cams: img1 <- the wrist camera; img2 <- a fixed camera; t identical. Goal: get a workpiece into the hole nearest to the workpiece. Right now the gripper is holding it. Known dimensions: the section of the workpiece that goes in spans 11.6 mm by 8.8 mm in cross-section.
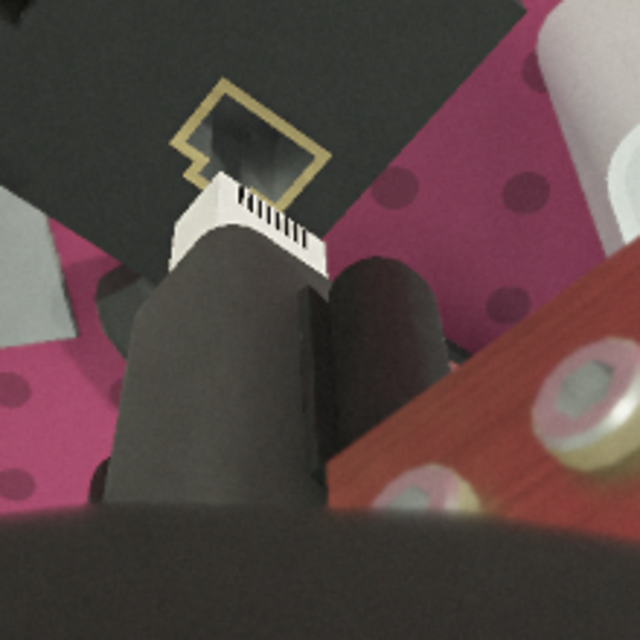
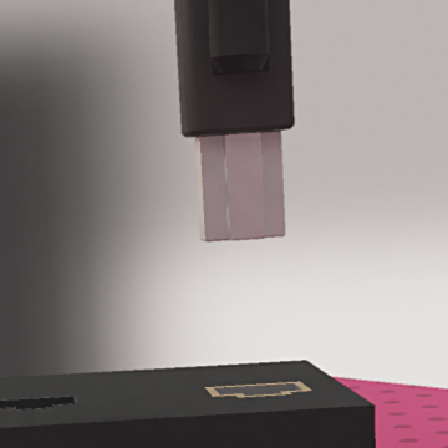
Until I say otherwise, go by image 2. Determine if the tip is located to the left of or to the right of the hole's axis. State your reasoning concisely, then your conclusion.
Tip at [242, 238], hole at [257, 389]
Gap along the axis ≈ 22.0 mm
Pushed straight in, it lands at [247, 388]
Its miss has a component of 10.1 px to the left
Scale that way ≈ 6.82 px/mm
Offset = 10.1 / 6.82 = 1.5 mm
Answer: left
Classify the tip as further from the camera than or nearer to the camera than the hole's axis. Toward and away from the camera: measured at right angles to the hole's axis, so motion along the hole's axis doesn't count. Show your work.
Image 2: tip at [242, 238], hole at [257, 389]
Image 1: tip at [250, 232], hole at [250, 149]
Let g be the gap along the axis, d the offset away from image 2's camera, and s the offset to the right in image 2
s ≈ -1.5 mm
In image 2 it looks 21.9 mm out along the axis: 0.99 g + 0.15 d = 21.9
In image 1 it looks 0.0 mm across the axis (right is positive): 0.71 d + 0.7 s = 0.0
Solving: g = 21.9 mm, d = 1.5 mm
Answer: further
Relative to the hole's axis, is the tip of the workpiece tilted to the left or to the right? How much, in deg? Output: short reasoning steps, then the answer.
Tip at [242, 238]
20 mm back along its center line: [235, 97]
If it were straight, that would be at [237, 97]
The difference has a component of 2.0 px to the left
At about 7.04 px/mm, that's 2.0 / 7.04 = 0.3 mm
Its back end leans asin(0.3 / 20) = 1° that way, so its tip points to the right
Answer: right, 1 degree
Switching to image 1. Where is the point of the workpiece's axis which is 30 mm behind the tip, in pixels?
[245, 437]
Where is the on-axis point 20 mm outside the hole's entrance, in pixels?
[249, 241]
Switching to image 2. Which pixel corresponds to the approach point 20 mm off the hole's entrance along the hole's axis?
[253, 252]
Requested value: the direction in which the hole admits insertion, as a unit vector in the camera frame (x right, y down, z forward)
[0.05, 0.98, 0.19]
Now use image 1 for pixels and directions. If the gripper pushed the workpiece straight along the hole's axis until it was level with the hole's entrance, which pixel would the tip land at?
[251, 131]
